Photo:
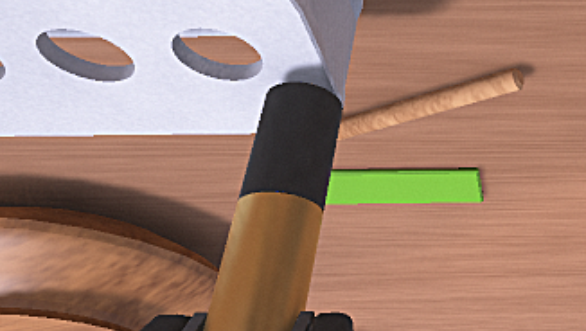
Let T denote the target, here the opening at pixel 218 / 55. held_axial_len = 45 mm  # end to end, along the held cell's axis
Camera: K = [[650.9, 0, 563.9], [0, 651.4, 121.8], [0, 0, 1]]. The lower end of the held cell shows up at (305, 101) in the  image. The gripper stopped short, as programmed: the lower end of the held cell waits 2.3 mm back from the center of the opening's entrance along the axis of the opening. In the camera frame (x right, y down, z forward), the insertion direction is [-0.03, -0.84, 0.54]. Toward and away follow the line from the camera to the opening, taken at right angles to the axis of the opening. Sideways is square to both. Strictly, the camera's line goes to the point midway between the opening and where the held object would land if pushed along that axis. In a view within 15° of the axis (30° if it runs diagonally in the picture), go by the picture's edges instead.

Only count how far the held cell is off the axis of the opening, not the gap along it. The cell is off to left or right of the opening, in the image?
Right
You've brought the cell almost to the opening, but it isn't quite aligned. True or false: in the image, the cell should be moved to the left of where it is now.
True
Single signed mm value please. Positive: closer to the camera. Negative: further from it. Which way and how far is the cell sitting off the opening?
-2
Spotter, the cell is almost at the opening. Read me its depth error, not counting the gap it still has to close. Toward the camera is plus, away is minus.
-2 mm
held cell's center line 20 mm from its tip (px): (276, 230)
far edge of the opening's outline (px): (214, 78)
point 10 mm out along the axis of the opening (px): (198, 117)
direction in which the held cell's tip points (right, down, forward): [-0.03, -0.84, 0.53]
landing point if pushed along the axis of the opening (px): (308, 88)
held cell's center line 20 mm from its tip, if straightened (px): (276, 229)
